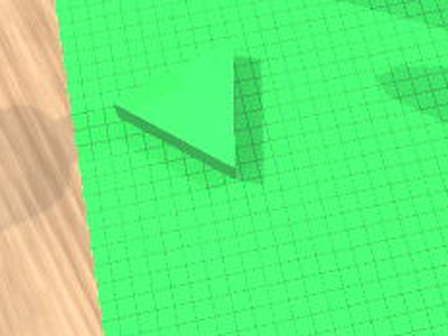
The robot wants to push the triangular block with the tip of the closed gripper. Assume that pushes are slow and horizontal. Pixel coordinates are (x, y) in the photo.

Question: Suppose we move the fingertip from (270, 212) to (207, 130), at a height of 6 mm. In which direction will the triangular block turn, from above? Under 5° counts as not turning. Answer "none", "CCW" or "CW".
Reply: CW
